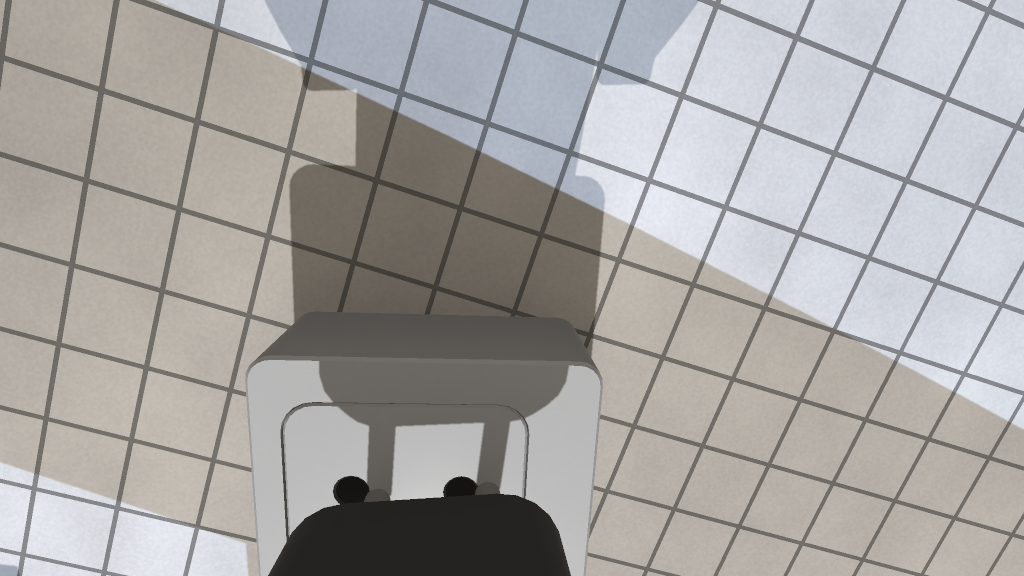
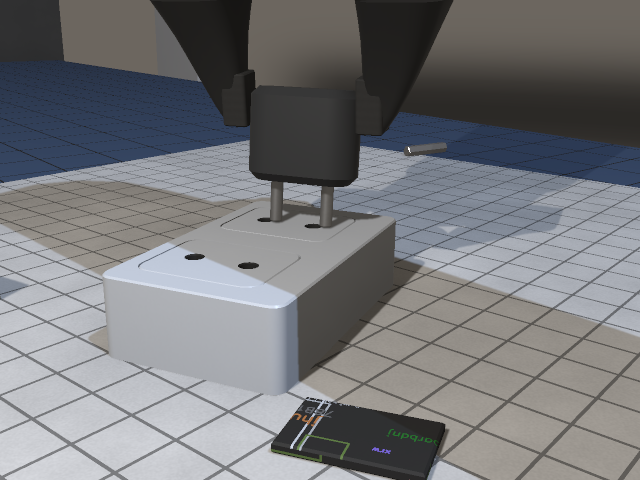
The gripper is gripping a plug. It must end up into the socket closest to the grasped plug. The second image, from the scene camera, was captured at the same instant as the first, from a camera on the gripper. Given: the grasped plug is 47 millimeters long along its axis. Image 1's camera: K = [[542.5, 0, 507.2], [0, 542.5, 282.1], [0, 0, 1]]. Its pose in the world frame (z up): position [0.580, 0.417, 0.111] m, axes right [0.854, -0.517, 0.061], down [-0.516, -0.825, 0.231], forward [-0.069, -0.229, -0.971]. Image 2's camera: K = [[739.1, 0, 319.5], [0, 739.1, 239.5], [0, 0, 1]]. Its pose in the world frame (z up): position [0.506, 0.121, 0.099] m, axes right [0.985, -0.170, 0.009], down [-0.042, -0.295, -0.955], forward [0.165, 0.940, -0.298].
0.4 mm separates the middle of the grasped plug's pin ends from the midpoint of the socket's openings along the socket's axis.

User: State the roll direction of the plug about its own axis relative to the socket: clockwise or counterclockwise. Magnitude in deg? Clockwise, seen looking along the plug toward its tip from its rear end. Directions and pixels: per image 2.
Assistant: Counterclockwise, 4°
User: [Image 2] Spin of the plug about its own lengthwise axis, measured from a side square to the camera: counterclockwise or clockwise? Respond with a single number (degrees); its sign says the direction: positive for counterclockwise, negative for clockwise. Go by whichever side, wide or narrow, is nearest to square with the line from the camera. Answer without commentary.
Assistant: -21
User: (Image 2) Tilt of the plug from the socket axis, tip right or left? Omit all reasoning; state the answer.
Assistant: Left
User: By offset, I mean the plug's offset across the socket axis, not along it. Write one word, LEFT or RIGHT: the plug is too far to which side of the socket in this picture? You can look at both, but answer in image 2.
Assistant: RIGHT
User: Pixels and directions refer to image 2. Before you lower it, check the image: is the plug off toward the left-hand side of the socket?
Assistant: No
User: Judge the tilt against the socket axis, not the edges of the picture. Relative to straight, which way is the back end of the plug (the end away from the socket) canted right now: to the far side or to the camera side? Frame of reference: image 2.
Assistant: Far side
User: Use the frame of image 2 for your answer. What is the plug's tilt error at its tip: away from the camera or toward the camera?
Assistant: The tip is off by 5° toward the camera.
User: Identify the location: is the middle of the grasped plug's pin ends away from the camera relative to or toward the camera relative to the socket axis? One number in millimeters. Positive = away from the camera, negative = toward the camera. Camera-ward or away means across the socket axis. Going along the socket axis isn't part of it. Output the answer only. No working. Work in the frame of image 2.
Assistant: -2.4
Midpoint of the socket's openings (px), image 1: (406, 492)
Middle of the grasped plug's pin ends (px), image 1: (433, 495)
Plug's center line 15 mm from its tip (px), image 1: (426, 548)
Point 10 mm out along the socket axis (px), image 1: (399, 530)
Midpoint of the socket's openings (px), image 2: (289, 222)
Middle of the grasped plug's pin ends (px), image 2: (300, 223)
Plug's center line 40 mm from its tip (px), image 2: (305, 109)
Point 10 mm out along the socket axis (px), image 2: (289, 195)
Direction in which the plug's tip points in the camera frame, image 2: [-0.05, 0.98, 0.21]
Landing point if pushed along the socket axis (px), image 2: (300, 224)
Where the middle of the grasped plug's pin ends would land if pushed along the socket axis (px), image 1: (433, 494)
